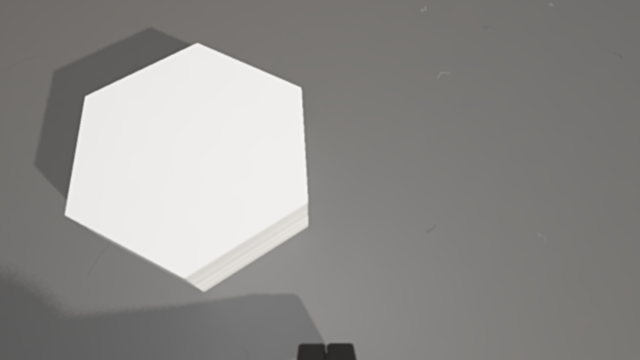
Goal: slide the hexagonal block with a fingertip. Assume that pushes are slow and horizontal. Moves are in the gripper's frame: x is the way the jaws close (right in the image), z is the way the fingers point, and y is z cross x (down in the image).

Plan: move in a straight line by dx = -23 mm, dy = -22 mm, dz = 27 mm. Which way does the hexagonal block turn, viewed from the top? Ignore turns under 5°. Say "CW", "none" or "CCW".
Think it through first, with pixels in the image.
The push goes from [325, 358] to [234, 216].
In the image, it goes mostly up.
The center of mass is at [200, 163].
The push's line passes through the center of mass.
Pushing up, through the center of mass, slides it with almost no turn.
Answer: none

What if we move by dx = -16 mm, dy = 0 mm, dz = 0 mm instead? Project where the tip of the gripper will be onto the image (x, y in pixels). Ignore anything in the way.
[254, 359]
